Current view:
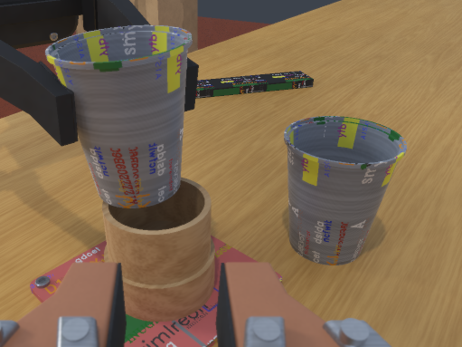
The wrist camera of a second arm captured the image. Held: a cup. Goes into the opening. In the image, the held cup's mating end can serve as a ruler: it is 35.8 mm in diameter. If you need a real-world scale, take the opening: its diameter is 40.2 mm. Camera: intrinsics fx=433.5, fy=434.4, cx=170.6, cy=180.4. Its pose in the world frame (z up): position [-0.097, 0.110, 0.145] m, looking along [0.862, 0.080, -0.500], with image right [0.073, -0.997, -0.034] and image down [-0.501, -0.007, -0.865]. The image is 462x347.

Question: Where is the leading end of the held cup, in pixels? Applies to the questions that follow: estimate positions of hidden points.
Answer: (139, 184)
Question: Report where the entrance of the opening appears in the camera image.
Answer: (156, 201)
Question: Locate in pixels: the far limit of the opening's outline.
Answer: (154, 177)
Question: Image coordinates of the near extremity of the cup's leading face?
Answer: (140, 207)
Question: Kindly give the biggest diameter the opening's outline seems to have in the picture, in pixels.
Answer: 96 px
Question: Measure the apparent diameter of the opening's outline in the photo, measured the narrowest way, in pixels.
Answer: 52 px
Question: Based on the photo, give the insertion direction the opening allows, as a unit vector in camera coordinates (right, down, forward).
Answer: [0.03, 0.87, 0.50]
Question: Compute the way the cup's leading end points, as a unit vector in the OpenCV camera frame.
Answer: [0.08, 0.85, 0.51]
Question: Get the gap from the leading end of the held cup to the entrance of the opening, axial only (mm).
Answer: 3 mm
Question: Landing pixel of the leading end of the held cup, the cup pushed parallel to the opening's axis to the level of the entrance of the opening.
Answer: (139, 191)
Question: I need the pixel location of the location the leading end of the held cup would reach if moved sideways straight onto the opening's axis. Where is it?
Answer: (156, 194)
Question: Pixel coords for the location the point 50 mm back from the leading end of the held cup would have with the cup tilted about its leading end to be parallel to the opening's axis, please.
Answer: (129, 68)
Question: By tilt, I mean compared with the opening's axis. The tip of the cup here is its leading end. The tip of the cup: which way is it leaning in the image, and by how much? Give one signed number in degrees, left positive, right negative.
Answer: -3°
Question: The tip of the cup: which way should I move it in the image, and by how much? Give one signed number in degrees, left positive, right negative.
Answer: 3°
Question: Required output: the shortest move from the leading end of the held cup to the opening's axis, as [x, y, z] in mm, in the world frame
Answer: [-8.1, -8.2, 0.0]
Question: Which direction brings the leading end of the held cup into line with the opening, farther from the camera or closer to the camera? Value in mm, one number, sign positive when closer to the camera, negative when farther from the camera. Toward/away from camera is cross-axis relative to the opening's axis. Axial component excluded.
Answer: 9
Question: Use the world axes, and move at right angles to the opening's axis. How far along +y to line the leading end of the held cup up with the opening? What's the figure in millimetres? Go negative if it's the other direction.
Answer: -8
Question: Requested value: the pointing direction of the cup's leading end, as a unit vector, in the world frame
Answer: [0.02, -0.05, -1.00]
